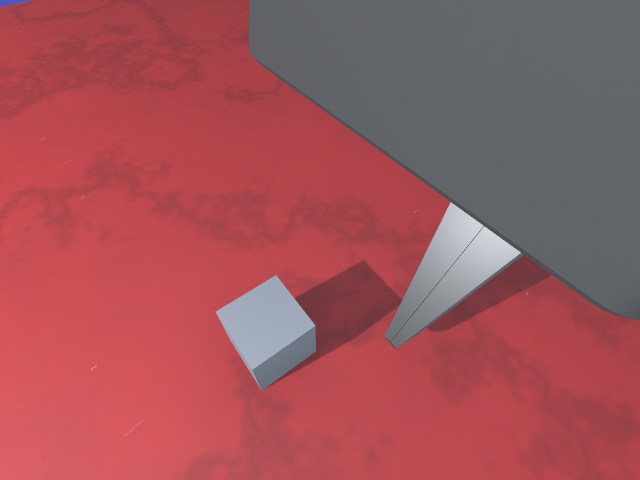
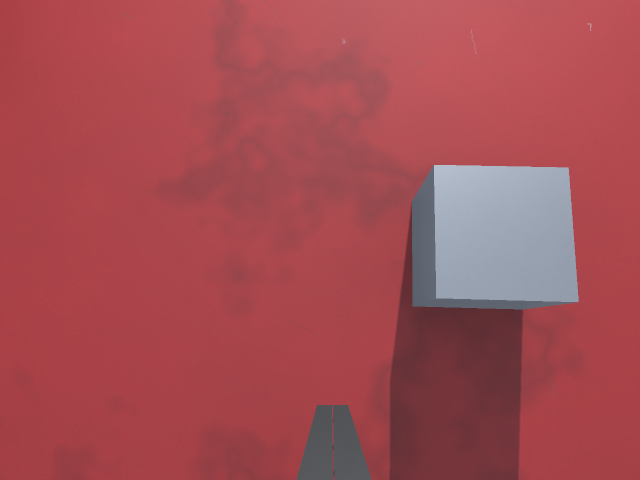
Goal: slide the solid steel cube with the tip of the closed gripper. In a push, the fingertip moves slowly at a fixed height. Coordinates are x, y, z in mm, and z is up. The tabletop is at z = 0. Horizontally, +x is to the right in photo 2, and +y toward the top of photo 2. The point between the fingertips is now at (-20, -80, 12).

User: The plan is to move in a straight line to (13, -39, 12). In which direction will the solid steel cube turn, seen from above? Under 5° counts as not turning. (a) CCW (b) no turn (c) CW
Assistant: c
